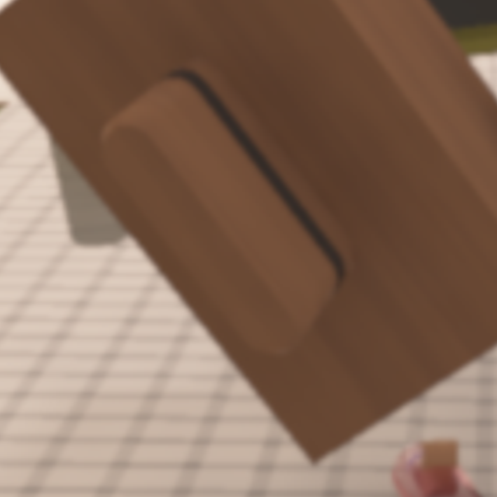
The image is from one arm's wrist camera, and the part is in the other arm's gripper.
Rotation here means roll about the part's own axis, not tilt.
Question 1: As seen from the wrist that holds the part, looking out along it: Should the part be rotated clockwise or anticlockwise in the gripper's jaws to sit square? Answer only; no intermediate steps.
anticlockwise
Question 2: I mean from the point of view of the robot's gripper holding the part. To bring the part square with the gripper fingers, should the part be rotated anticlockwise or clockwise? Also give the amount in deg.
anticlockwise, 28 deg
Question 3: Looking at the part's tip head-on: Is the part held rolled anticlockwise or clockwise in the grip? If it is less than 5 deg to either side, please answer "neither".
anticlockwise
